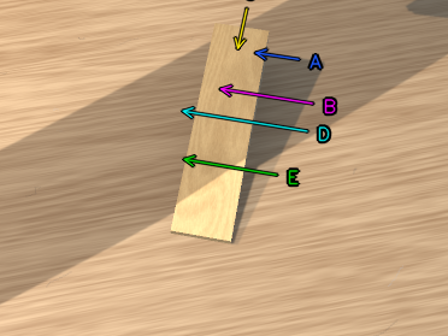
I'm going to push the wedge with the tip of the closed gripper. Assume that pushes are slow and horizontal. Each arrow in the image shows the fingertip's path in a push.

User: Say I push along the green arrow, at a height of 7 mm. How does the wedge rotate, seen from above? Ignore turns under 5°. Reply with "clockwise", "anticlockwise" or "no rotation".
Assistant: clockwise
